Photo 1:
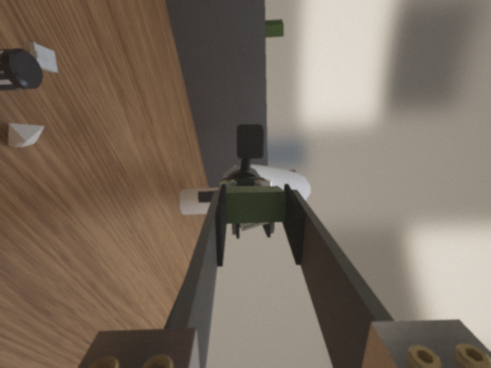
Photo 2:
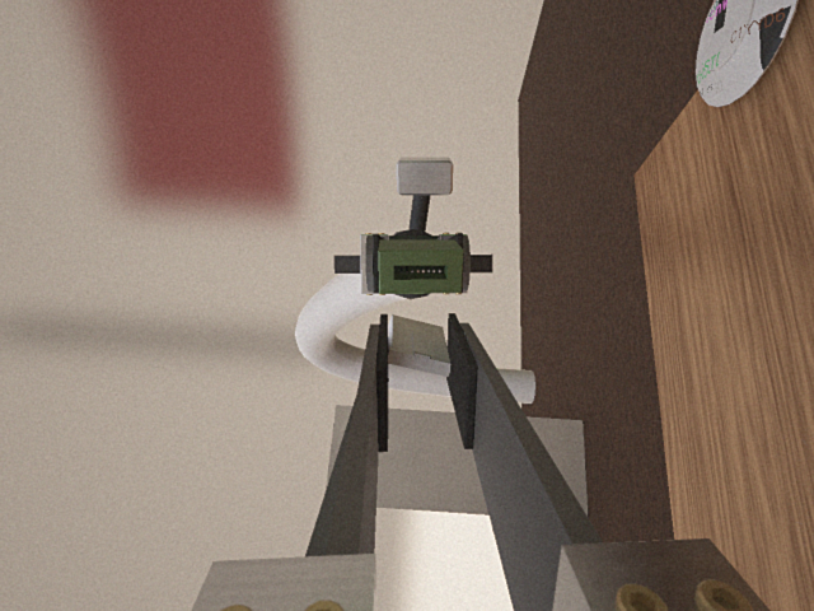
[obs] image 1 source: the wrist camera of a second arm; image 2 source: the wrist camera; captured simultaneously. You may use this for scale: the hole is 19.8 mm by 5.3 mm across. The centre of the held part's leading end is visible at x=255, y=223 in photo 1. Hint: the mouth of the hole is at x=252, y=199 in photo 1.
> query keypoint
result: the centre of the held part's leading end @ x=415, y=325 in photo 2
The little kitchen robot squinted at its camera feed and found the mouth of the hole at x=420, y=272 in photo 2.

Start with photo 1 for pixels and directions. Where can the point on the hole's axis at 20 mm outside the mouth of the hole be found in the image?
x=250, y=193

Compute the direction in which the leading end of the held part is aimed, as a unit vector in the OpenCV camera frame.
[0.08, -0.04, -1.00]

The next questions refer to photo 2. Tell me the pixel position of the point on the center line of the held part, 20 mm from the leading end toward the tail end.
x=418, y=356

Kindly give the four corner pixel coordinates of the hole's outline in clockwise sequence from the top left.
x=393, y=265, x=448, y=265, x=447, y=279, x=393, y=279

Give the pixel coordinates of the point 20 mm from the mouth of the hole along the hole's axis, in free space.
x=424, y=286

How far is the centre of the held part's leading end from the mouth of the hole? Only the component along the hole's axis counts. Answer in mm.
7.9 mm

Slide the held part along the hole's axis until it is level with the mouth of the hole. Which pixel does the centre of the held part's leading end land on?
x=414, y=318

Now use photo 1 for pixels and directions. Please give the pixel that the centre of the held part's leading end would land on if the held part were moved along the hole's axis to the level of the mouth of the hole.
x=256, y=227

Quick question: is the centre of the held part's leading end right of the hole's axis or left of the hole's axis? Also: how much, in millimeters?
Right, 2.3 mm

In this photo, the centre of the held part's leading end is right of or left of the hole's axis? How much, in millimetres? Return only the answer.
Right, 2.3 mm

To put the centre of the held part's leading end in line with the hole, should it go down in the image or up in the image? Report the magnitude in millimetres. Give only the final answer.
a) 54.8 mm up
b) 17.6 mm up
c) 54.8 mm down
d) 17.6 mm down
b

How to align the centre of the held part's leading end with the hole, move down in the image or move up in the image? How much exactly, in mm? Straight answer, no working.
Up, 17.6 mm

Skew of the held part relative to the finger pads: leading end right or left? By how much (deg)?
Hard to tell from this view: probably between 16.0° left and 22.0° right. I'd look again from closer, or from another side.

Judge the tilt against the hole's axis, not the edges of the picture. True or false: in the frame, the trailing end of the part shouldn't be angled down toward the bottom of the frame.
True

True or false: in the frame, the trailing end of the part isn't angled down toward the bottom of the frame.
False

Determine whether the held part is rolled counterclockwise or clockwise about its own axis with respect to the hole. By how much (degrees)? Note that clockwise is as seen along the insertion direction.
Clockwise, 16.4°

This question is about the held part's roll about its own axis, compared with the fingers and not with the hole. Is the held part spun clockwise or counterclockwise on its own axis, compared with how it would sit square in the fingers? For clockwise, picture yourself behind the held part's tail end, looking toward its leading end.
Clockwise

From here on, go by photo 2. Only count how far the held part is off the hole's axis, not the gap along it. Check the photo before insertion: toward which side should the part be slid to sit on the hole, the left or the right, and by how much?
The right, 5.7 mm

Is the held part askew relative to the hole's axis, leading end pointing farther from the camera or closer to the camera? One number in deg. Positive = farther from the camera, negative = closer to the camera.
-9.5

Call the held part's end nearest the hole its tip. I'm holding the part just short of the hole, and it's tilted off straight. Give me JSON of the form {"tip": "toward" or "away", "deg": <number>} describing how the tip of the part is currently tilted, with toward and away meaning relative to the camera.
{"tip": "toward", "deg": 9.5}
